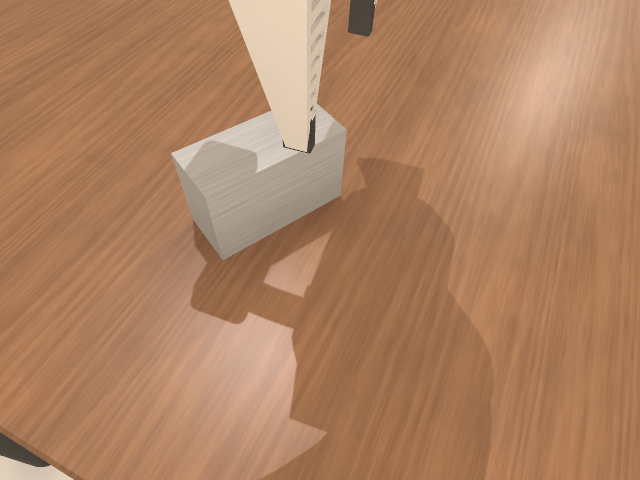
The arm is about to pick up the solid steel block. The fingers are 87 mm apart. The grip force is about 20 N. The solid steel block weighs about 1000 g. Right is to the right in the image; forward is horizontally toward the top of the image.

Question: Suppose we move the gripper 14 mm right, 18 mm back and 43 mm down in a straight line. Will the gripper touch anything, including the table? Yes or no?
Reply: No
